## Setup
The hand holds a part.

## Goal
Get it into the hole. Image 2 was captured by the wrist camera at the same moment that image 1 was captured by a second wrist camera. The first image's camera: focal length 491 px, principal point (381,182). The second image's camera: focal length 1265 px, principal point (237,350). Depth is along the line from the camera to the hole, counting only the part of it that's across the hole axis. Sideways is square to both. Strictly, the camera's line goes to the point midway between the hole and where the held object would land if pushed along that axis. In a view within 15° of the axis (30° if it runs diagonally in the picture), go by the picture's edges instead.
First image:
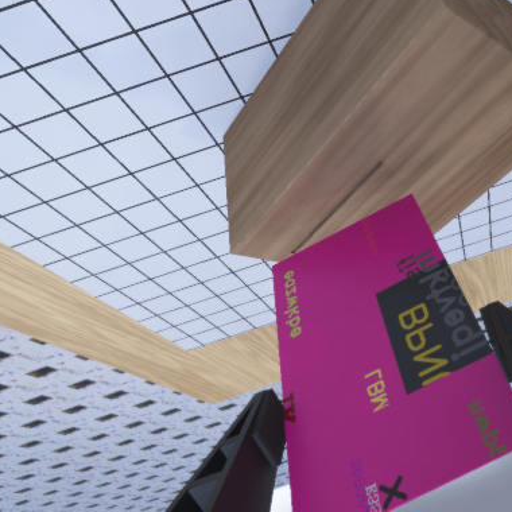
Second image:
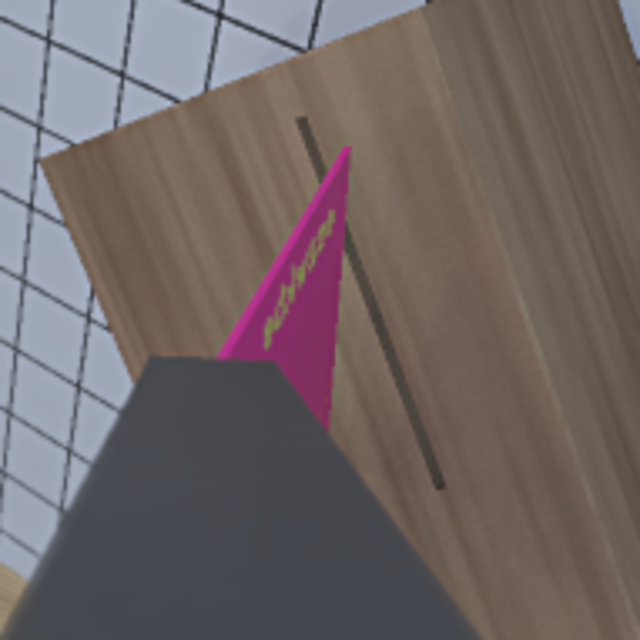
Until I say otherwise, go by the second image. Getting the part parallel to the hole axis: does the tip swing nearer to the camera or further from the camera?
nearer
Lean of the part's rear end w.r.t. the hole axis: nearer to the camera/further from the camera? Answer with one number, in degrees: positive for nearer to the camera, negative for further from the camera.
5
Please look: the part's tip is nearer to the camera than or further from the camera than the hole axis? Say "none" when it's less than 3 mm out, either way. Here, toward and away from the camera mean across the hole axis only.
none
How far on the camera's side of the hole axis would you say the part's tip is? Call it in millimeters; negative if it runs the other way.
-1.6
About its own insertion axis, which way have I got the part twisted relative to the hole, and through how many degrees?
Clockwise, through 31 degrees.
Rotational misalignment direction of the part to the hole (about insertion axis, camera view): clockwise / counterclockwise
clockwise
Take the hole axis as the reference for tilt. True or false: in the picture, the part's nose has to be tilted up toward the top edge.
False
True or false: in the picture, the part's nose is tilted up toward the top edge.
True
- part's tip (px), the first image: (341,230)
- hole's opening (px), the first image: (333,211)
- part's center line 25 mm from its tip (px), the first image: (356,282)
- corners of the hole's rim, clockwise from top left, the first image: (379,161), (383,163), (295,253), (291,252)
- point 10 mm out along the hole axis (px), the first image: (339,234)
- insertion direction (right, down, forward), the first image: [-0.24, -0.75, 0.61]
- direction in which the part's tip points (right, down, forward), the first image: [-0.24, -0.54, 0.81]
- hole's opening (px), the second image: (373,309)
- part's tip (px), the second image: (333,331)
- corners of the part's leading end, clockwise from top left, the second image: (343,155), (350,157), (325,478), (319,476)
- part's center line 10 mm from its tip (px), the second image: (313,374)
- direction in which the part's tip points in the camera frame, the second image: [0.32, -0.55, 0.77]
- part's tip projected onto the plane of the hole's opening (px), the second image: (362,310)
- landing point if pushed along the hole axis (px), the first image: (337,212)
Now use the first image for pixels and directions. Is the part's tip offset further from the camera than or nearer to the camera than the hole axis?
further
